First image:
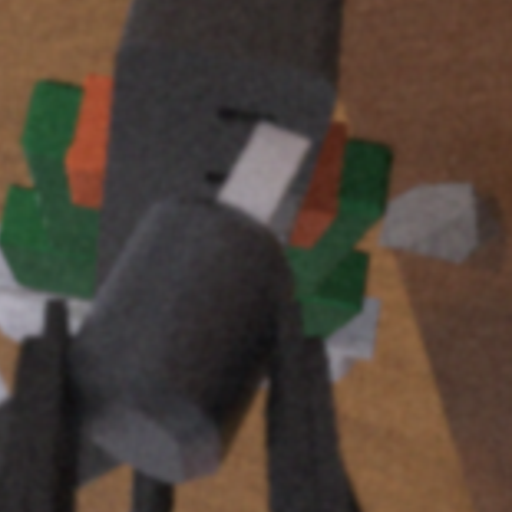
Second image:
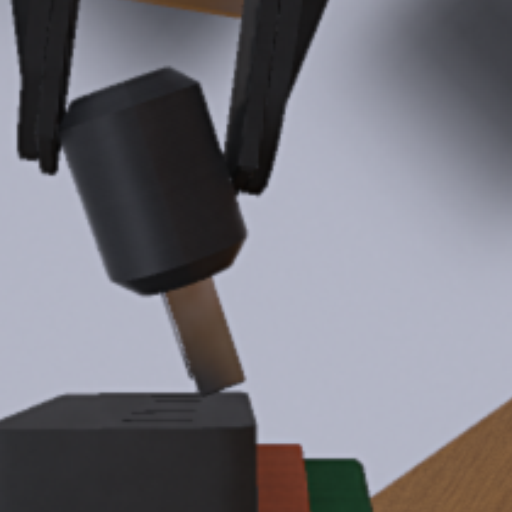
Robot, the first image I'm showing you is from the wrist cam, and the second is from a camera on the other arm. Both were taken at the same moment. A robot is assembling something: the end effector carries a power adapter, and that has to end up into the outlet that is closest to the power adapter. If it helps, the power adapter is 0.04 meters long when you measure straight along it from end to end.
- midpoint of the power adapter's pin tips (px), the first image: [284, 161]
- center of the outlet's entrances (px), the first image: [239, 150]
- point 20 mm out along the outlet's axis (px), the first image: [219, 280]
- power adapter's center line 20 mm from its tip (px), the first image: [212, 292]
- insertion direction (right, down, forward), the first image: [0.15, -0.81, 0.56]
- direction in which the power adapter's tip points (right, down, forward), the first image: [0.46, -0.81, 0.38]
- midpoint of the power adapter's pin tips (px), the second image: [216, 380]
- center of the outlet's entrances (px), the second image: [174, 398]
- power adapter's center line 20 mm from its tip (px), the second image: [168, 237]
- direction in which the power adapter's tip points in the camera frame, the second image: [0.32, 0.91, 0.28]
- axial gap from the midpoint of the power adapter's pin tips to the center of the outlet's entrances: 0.22 cm
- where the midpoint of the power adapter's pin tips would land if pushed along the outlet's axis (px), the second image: [216, 396]
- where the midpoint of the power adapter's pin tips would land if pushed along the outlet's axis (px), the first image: [285, 148]
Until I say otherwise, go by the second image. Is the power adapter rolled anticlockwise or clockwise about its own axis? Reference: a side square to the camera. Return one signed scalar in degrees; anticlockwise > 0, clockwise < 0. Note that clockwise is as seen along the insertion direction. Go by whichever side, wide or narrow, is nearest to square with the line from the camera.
4
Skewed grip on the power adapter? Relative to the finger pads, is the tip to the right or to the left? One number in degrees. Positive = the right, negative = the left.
27
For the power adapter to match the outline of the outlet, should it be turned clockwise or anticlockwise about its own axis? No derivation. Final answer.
clockwise
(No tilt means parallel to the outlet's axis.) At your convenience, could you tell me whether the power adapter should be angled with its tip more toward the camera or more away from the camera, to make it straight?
Toward
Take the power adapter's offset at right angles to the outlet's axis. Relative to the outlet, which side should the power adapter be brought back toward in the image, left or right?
Left
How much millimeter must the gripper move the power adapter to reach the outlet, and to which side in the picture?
5.6 mm to the left
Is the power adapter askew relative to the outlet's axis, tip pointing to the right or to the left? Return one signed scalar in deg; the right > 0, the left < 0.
18
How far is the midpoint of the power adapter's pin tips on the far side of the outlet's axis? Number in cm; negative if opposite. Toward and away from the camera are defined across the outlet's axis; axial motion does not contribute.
0.20
